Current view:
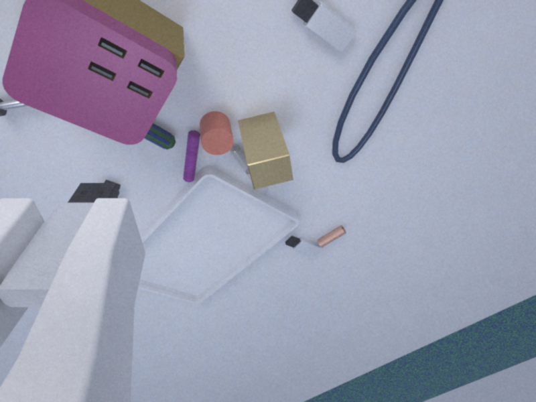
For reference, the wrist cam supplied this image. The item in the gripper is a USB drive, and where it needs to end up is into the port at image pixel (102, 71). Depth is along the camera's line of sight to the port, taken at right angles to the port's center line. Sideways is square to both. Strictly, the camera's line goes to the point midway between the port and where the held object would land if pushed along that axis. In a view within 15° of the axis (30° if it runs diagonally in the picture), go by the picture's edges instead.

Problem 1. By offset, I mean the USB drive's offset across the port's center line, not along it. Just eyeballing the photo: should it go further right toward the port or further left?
It should go further left.

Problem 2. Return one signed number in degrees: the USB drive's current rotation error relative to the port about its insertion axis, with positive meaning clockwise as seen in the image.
-36

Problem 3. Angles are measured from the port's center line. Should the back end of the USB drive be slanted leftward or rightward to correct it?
It should be slanted rightward.

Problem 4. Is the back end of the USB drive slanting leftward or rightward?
It slants leftward.

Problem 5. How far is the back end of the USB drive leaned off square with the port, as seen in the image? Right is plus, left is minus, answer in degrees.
-12°
